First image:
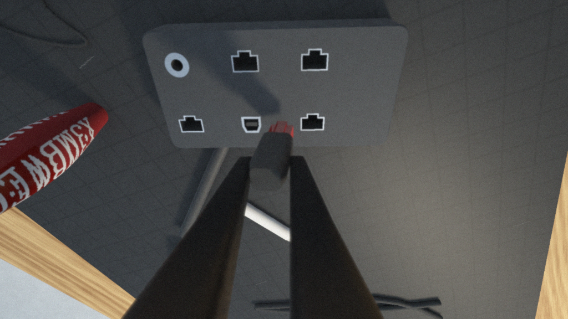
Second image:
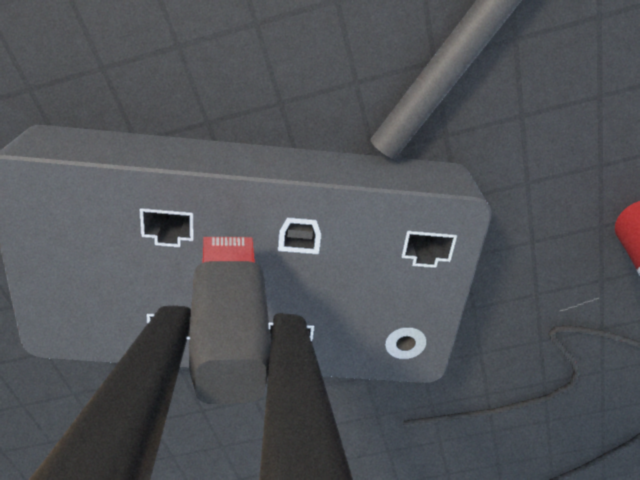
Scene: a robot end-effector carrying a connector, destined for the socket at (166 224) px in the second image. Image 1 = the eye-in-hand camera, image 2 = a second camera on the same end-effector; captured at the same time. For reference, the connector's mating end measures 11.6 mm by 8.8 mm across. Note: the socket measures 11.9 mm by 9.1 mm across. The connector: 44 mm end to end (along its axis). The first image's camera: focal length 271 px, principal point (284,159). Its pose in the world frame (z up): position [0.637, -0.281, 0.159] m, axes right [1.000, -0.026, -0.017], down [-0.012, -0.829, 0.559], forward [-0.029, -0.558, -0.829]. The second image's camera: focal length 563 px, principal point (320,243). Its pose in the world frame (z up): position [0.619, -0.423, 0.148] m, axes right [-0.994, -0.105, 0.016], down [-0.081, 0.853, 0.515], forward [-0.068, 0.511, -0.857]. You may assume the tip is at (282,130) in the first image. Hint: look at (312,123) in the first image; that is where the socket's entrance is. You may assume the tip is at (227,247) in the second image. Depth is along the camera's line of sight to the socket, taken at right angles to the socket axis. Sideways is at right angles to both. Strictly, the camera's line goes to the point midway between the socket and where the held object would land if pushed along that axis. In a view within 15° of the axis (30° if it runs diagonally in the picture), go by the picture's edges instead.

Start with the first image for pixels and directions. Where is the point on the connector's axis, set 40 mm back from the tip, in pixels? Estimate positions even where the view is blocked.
(267,173)

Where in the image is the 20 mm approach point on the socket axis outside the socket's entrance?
(315,141)

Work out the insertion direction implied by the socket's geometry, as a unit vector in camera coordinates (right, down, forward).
[0.02, -0.56, 0.83]

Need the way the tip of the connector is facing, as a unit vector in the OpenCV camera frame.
[0.15, -0.54, 0.83]

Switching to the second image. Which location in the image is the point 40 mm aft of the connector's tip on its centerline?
(230,364)

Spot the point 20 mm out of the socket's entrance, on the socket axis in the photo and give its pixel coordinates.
(147,268)

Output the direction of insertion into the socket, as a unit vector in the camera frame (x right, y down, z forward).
[-0.02, -0.52, 0.86]

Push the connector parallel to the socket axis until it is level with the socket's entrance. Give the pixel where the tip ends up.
(231,231)

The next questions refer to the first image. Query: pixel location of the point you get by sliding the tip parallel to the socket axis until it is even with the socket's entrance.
(282,123)

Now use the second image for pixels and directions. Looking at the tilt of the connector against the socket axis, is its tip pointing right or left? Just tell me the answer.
left

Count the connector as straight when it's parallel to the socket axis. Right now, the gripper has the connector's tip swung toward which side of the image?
Left

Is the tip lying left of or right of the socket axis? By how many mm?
right, 15.9 mm

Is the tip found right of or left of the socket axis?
right
